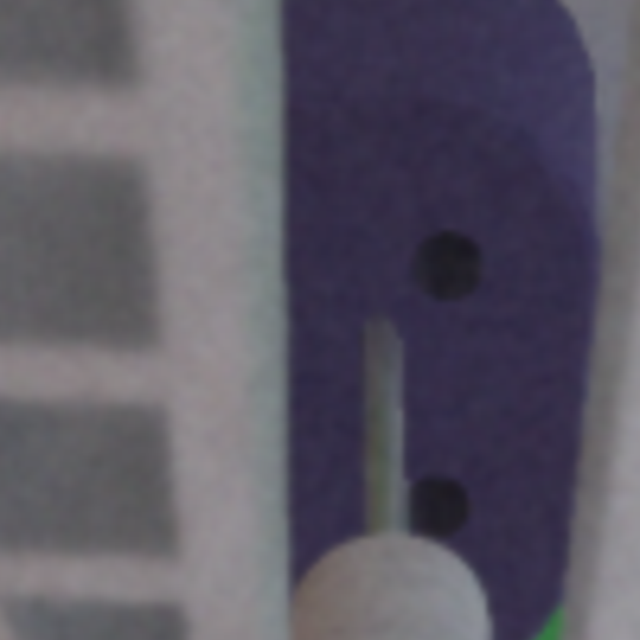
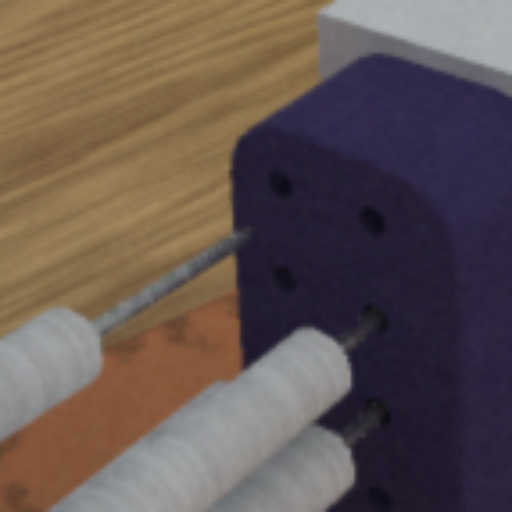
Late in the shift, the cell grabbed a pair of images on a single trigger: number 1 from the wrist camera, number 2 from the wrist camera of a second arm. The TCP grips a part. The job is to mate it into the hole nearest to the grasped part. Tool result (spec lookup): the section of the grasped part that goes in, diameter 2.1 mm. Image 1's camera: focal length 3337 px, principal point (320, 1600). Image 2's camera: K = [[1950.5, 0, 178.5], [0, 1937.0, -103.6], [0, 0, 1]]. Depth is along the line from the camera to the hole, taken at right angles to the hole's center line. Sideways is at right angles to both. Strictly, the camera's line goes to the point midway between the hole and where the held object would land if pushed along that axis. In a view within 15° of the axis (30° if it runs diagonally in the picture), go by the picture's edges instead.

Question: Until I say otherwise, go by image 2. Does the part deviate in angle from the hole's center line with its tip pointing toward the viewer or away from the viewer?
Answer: Away
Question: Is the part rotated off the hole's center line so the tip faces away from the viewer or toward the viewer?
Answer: Away
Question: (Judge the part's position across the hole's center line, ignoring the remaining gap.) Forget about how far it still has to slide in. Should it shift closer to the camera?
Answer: Yes
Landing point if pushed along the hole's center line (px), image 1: (380, 265)
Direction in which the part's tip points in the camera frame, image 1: [0.00, -0.72, 0.69]
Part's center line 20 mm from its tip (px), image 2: (144, 299)
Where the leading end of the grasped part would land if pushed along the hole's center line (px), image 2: (282, 210)
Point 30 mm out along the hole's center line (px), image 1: (434, 548)
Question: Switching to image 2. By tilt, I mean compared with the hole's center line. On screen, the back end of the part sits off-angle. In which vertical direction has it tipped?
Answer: Up
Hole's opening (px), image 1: (448, 266)
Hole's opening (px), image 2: (280, 185)
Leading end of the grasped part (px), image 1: (377, 311)
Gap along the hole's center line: 5.4 mm
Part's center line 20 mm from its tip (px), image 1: (384, 498)
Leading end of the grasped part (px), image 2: (254, 229)
